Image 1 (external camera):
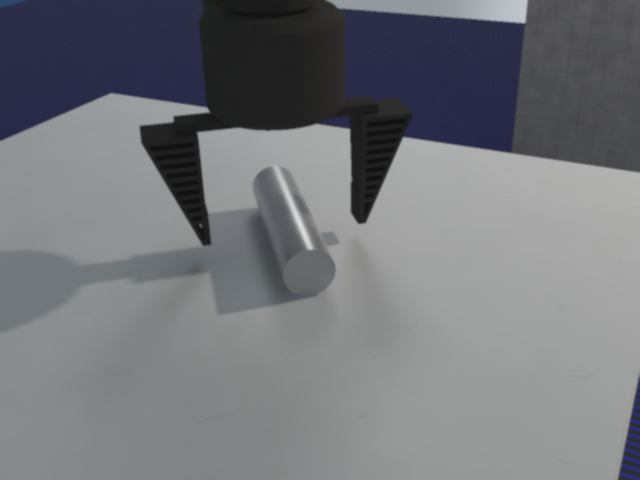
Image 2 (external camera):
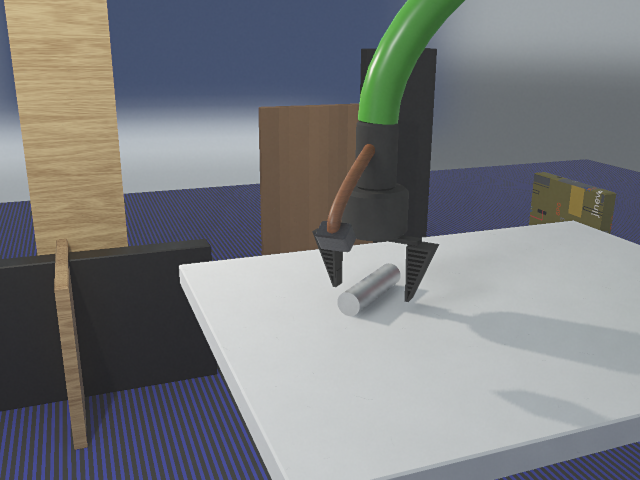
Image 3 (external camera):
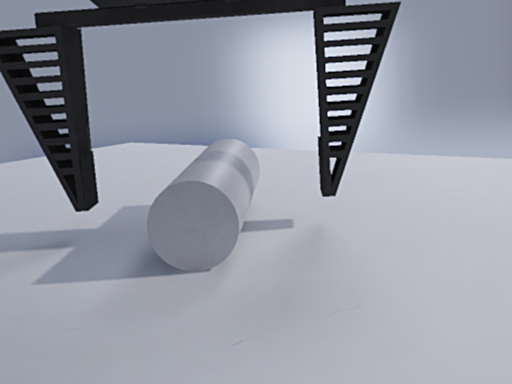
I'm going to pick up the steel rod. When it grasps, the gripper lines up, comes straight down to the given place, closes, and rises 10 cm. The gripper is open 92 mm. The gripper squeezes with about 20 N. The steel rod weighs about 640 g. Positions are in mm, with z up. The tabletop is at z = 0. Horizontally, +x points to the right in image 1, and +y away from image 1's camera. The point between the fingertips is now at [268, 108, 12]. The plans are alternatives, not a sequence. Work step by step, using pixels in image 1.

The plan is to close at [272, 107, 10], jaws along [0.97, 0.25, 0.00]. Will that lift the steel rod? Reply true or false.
Open fingertips: [217, 240] and [361, 220]
Their height above the table: 10 mm
Way in: clear.
The fingers overlap it by 19 mm from their tips.
Width at the pads: 29 mm
Once gripped, the pads press on it head-on.
Weight: about 640 g
Center of mass: [289, 224], 1 mm horizontally from the middle of where it's gripped
The pads can hold that.
Answer: true

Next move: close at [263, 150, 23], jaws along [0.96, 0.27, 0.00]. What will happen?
Open fingertips: [210, 193] and [344, 175]
Their height above the table: 23 mm
Way in: clear.
The fingers overlap it by 7 mm from their tips.
They meet a corner or a slope.
That's too steep for friction to hold.
Answer: It slips out of the fingers as they lift.

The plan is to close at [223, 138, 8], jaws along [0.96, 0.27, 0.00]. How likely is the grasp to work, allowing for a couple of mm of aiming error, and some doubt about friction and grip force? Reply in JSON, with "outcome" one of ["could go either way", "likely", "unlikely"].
Open fingertips: [148, 224] and [286, 204]
Their height above the table: 8 mm
Way in: a finger hits the steel rod at [282, 171].
Answer: {"outcome": "unlikely"}
